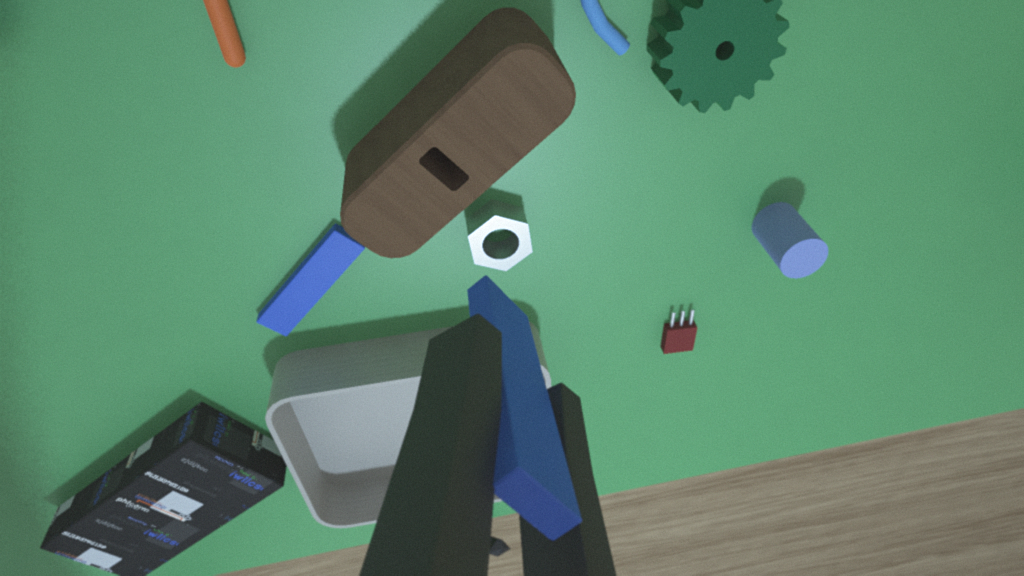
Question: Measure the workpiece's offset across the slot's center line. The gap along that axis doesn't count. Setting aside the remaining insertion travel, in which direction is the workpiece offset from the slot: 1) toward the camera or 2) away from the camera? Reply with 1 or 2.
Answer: 1
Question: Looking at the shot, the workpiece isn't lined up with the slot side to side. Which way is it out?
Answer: Right
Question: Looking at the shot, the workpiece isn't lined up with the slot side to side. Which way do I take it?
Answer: Left
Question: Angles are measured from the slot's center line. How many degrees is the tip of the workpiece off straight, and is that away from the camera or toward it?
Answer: 12.1°, away from the camera
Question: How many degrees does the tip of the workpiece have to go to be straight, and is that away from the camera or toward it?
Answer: 12.1°, toward the camera
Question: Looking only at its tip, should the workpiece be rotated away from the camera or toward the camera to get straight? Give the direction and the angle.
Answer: Toward the camera, 12.1°
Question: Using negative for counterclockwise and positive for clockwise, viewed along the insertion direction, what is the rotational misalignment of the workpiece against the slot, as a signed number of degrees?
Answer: +3.5°
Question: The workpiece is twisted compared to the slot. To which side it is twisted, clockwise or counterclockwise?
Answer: Clockwise
